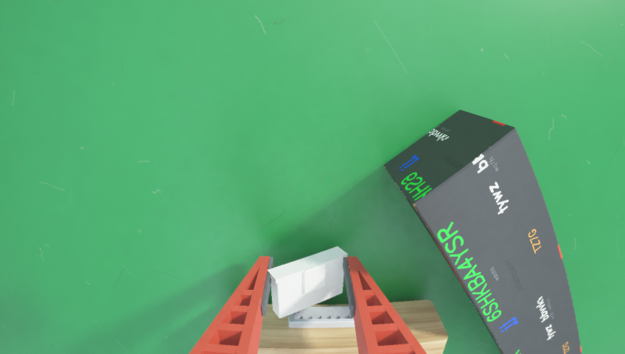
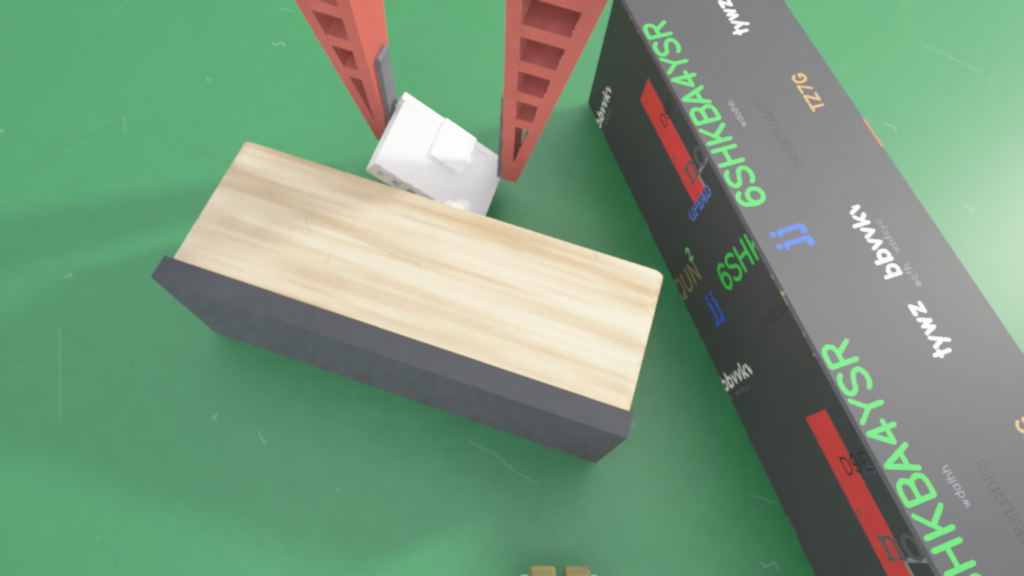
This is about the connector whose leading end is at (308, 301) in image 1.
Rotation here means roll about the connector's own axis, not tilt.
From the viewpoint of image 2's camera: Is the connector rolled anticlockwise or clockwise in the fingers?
Clockwise
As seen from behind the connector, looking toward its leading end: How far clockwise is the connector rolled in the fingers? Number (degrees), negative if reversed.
-32
